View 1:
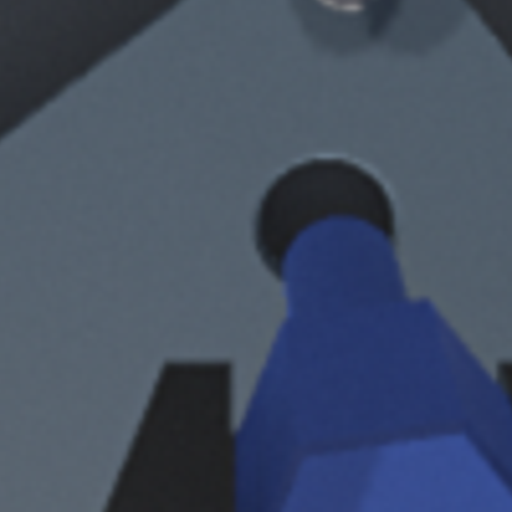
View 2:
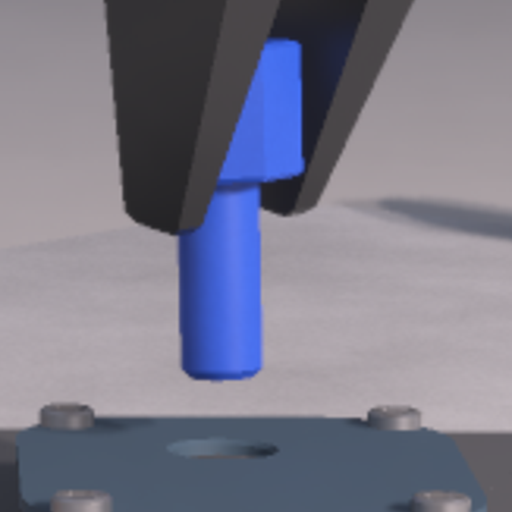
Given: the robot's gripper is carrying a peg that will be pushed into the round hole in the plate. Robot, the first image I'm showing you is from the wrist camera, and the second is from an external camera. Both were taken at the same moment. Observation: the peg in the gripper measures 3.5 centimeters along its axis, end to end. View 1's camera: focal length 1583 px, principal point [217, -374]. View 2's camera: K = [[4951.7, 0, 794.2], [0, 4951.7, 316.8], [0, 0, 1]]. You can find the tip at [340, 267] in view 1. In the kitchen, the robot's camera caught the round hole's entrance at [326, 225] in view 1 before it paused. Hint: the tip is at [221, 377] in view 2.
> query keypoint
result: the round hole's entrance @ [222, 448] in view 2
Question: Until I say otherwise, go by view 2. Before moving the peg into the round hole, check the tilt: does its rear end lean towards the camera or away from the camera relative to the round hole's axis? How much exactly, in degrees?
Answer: 3° away
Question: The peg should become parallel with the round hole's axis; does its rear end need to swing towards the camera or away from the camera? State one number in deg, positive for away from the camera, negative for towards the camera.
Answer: -3
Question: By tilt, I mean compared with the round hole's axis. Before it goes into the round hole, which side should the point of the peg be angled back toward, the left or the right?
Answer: It should be angled back toward the left.
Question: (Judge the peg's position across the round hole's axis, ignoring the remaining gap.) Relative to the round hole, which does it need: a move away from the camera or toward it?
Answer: toward
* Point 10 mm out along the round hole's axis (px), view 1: [336, 294]
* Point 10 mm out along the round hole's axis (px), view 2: [224, 353]
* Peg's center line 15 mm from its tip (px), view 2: [218, 232]
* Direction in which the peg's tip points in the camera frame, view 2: [0.01, 0.99, 0.11]
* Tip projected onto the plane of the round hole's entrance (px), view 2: [220, 447]
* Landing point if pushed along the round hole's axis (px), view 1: [332, 218]
